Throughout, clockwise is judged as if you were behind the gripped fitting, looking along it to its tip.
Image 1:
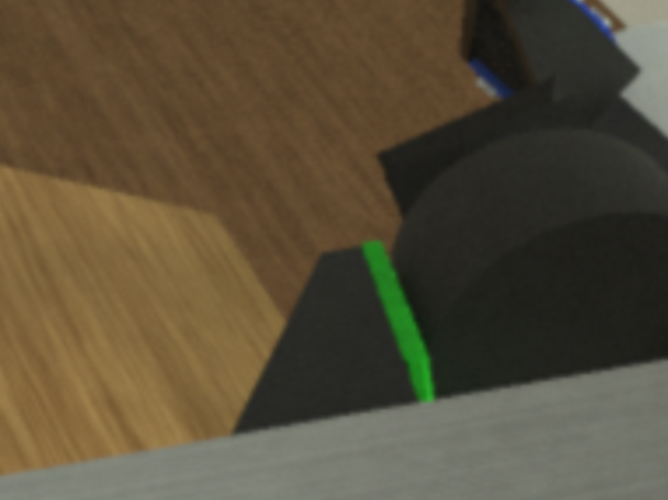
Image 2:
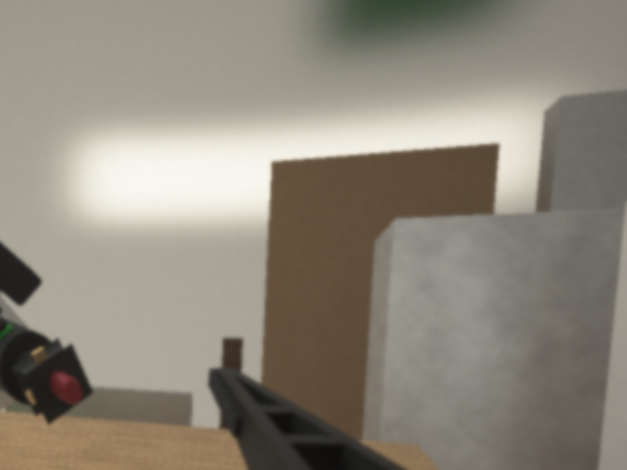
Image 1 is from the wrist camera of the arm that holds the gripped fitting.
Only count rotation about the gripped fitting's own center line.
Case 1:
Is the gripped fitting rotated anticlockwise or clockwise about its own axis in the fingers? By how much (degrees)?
anticlockwise, 16°
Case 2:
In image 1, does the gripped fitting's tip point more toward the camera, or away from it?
away
